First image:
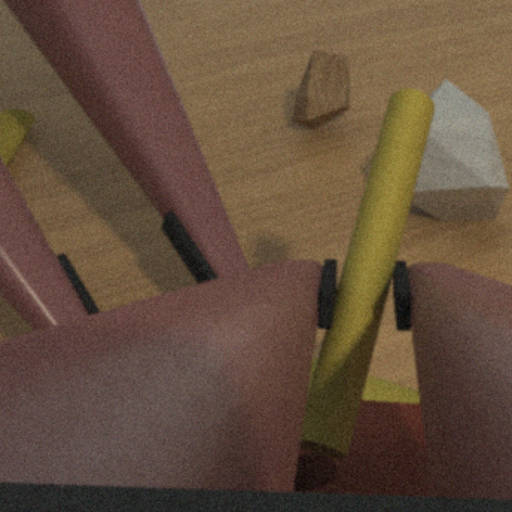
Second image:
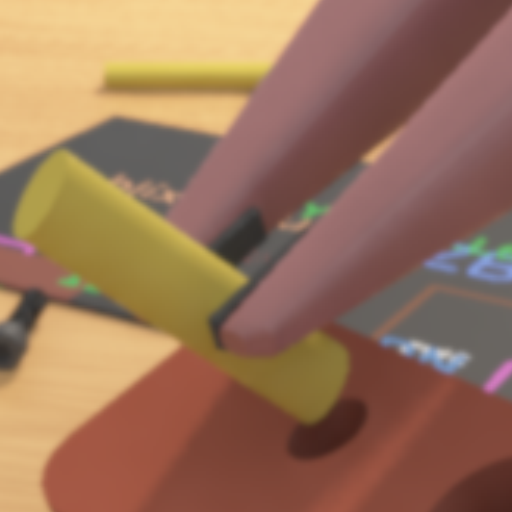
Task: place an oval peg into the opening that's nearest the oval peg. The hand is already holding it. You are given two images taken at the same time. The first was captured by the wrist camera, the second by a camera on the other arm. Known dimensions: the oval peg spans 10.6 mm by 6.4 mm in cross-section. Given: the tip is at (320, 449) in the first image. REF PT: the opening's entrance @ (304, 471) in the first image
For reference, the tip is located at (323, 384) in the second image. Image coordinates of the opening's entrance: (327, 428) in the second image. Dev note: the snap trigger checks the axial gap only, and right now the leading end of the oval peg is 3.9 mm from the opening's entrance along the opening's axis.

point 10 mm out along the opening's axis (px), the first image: (305, 390)
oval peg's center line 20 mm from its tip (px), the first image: (362, 290)
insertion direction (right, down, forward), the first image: [-0.01, 1.00, -0.01]
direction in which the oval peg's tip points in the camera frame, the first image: [-0.27, 0.85, -0.45]
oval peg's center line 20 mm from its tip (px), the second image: (213, 310)
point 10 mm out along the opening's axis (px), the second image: (310, 367)
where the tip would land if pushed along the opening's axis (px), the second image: (329, 407)
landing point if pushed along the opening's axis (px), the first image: (320, 482)
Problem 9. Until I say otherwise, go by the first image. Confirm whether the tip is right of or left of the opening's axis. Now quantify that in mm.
1.9 mm right
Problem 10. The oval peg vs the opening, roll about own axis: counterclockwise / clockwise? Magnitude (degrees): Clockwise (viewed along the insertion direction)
6.6° counterclockwise
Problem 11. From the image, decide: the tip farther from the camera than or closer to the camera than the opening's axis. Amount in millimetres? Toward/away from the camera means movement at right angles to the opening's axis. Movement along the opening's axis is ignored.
3.2 mm closer
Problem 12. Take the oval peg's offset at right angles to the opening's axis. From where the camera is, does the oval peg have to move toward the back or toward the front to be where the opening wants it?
back
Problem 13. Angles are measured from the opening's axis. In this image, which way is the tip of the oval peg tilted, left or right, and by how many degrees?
Left, 14.9 degrees
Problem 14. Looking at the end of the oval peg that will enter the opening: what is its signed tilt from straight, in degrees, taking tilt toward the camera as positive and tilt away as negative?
27.0°
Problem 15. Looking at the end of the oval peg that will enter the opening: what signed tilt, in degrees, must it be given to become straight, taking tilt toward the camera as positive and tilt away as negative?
-27.0°
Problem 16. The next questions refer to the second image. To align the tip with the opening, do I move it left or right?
left
